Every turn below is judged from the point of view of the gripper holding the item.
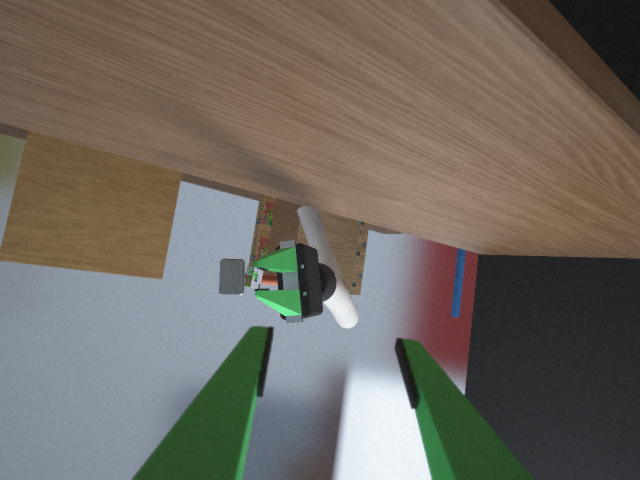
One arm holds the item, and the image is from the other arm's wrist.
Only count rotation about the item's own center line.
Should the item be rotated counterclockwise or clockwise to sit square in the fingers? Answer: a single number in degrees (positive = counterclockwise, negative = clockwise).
-14
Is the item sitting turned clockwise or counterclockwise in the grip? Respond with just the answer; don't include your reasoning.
Counterclockwise
